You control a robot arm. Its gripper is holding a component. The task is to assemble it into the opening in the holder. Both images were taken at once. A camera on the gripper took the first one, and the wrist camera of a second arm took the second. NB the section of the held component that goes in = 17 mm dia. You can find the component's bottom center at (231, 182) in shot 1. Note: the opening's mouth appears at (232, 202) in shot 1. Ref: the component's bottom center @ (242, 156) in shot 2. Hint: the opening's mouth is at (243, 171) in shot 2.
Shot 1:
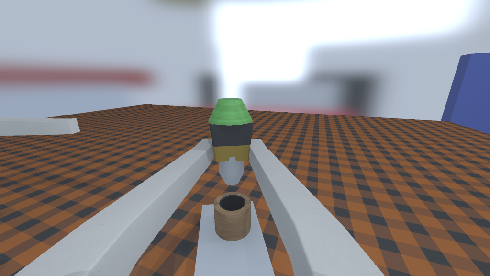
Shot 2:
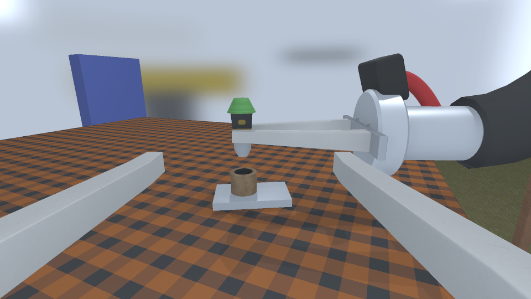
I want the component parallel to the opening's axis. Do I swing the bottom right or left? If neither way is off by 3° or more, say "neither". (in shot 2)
neither
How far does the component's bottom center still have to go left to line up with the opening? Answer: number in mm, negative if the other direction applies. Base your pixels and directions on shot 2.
0.0
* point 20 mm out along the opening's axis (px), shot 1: (231, 177)
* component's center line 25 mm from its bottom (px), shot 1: (231, 148)
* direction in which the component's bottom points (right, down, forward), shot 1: [0.00, 0.96, 0.29]
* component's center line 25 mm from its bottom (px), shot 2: (242, 131)
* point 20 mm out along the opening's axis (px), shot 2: (242, 152)
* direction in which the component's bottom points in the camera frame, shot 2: [0.01, 0.96, 0.26]
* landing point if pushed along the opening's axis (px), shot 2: (243, 171)
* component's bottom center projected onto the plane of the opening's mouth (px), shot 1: (232, 202)
